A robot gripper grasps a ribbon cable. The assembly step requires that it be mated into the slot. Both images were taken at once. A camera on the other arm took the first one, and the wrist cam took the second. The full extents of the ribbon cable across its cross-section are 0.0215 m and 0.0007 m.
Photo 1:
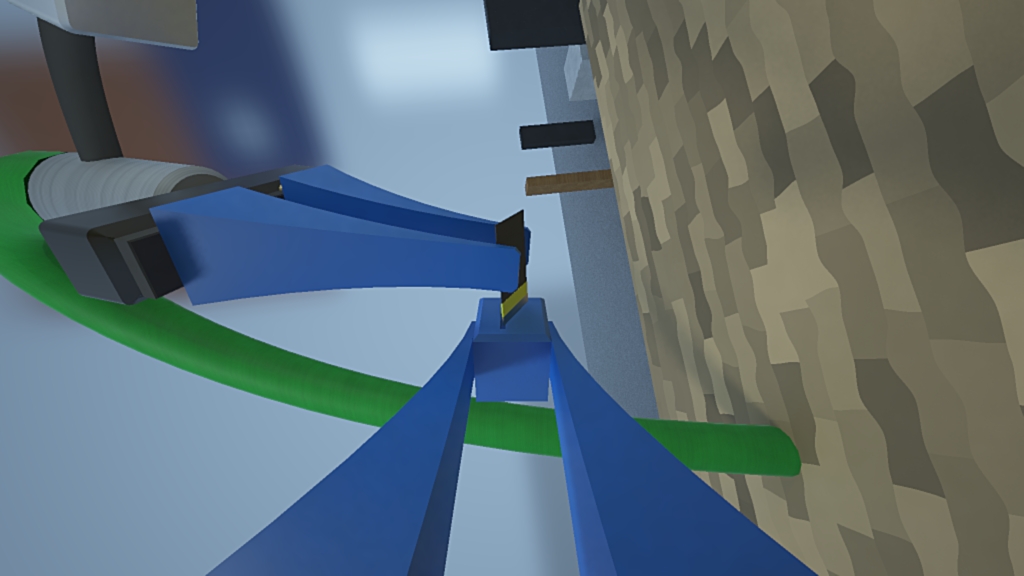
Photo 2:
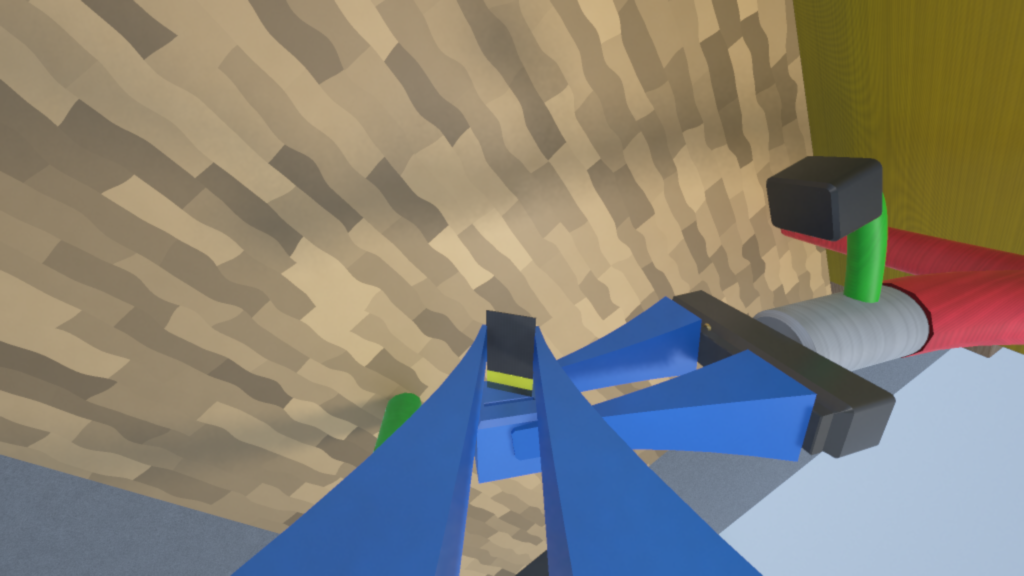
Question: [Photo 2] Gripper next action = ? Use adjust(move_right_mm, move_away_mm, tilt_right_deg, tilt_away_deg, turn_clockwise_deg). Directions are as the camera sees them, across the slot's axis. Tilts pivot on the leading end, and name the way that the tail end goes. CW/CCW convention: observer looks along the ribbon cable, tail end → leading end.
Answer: adjust(0.2, -5.4, -1, 3, -29)

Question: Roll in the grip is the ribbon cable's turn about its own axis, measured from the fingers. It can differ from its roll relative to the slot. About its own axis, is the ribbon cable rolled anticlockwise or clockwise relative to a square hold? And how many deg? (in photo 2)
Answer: 16 degrees clockwise
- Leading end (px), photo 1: [516, 312]
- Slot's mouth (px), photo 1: [503, 313]
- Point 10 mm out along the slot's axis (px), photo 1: [503, 292]
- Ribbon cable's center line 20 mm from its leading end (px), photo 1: [513, 269]
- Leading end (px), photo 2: [509, 391]
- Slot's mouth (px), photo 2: [509, 401]
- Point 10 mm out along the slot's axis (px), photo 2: [509, 382]
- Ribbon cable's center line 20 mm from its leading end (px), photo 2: [509, 356]
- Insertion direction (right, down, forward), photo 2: [-0.01, 0.92, 0.38]
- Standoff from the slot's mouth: 1.0 mm
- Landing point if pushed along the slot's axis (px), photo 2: [509, 393]
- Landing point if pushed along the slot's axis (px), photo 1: [516, 314]

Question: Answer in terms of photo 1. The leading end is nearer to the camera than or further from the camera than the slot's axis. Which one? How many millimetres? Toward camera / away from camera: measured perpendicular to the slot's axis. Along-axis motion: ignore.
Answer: 1.0 mm nearer

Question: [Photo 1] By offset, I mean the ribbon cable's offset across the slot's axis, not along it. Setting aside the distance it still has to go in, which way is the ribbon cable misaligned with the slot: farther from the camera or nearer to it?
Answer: Nearer
